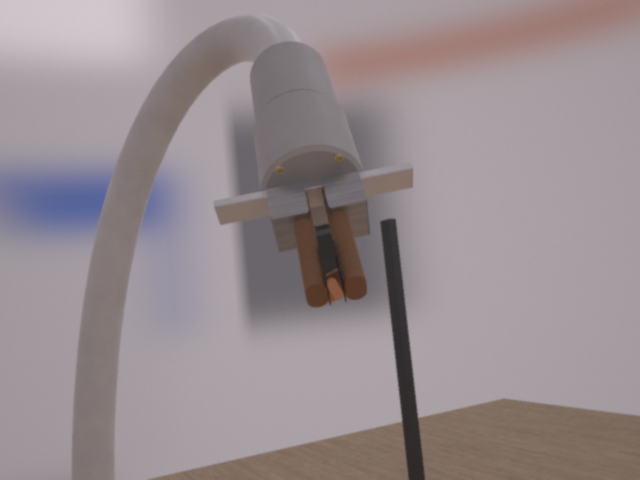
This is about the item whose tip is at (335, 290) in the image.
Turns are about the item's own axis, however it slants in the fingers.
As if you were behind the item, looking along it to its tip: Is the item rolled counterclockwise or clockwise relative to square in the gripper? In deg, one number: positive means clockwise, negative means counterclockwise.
+18

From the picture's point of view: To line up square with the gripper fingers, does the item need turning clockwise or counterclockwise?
Clockwise

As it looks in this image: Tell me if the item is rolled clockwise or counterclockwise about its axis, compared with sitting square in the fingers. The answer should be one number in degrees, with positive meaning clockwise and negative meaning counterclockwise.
-18
